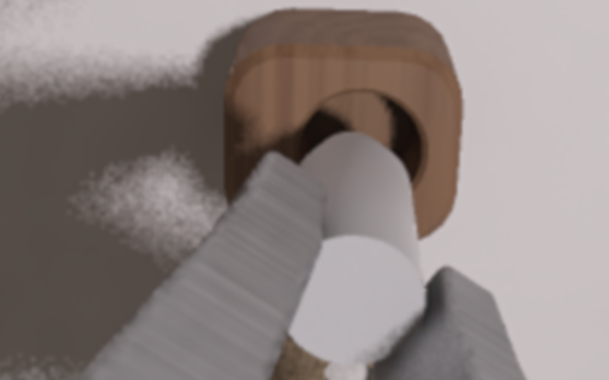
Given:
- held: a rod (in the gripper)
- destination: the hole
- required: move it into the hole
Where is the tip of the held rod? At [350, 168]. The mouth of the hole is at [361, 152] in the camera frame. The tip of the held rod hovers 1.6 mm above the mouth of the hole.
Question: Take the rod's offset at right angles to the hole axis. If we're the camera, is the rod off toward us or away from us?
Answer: away from us

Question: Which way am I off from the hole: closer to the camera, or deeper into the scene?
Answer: Deeper into the scene.

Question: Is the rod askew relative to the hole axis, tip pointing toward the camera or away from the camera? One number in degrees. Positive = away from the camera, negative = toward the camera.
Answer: 0

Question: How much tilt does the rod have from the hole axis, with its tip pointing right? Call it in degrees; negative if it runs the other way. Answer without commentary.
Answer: 0
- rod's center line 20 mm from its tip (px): [351, 218]
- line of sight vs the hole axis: 21°
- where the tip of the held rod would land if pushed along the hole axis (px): [350, 164]
